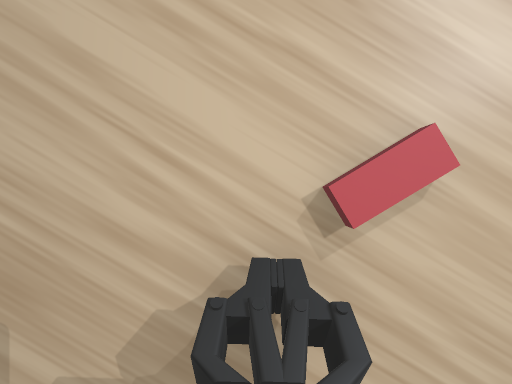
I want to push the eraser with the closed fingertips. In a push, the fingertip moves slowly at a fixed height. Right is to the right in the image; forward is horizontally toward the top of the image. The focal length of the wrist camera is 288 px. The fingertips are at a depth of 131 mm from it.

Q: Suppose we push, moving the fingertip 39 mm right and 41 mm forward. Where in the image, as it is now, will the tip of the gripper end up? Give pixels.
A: [360, 182]

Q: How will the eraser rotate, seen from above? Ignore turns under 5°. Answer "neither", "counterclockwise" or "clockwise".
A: clockwise

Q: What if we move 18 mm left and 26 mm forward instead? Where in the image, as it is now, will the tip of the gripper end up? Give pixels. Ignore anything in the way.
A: [235, 215]
